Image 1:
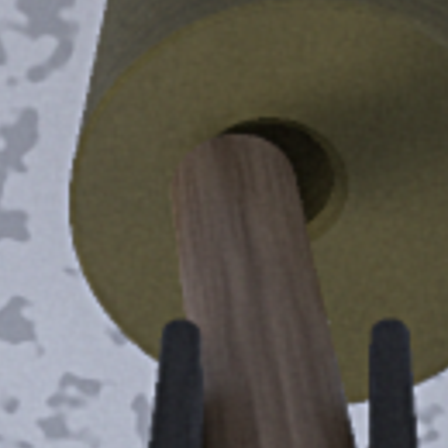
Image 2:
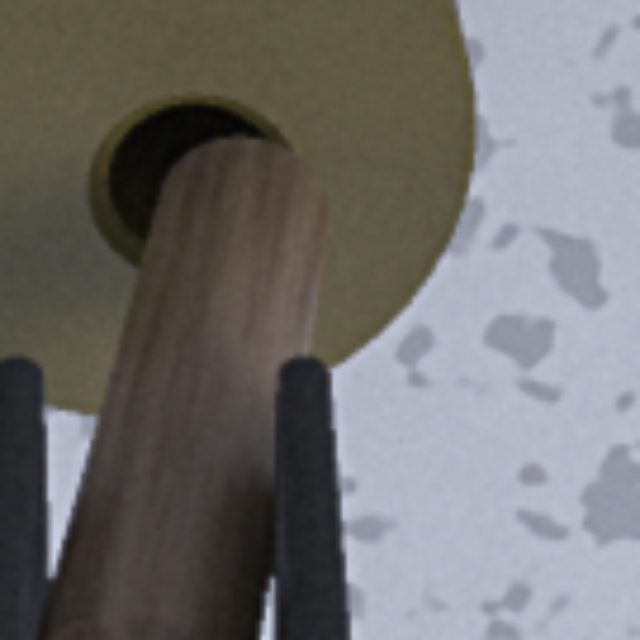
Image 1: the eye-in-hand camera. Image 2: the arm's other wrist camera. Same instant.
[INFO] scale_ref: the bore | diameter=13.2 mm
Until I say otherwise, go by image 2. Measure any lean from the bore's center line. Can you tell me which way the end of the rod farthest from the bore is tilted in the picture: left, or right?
Left
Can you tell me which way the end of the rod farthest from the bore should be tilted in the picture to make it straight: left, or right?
Right
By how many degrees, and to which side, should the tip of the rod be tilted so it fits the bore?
7° to the left
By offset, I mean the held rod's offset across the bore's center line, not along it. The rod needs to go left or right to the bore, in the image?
Left
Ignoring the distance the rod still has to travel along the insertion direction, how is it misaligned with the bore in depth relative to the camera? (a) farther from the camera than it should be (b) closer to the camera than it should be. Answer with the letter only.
a
